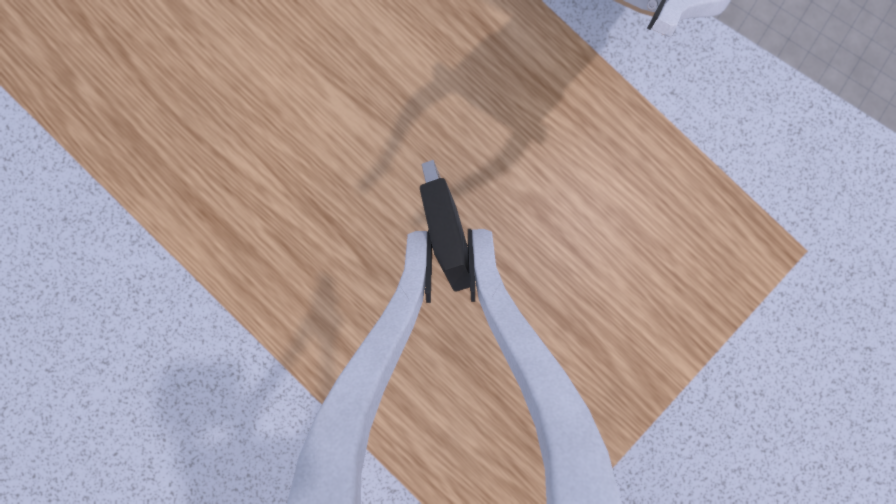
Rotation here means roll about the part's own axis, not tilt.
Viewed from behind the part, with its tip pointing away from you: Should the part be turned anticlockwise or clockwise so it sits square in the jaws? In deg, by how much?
14° clockwise
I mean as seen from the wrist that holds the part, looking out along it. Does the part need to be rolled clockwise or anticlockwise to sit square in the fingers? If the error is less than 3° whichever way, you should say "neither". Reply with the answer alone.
Clockwise
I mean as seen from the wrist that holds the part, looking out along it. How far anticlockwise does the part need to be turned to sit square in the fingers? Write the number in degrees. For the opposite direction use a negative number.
-14
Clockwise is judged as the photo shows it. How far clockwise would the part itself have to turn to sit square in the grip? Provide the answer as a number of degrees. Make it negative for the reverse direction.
+14
